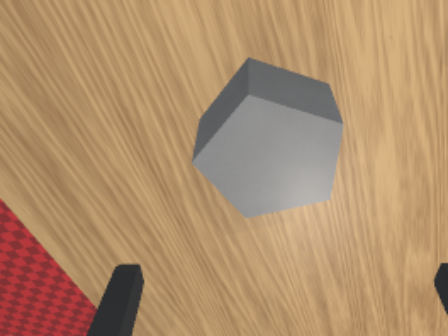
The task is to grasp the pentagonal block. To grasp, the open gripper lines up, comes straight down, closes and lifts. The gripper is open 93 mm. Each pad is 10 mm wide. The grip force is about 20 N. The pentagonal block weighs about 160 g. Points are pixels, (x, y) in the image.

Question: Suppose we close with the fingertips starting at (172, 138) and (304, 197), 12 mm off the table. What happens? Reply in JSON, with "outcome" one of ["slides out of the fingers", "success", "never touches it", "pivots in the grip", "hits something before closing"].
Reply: {"outcome": "slides out of the fingers"}
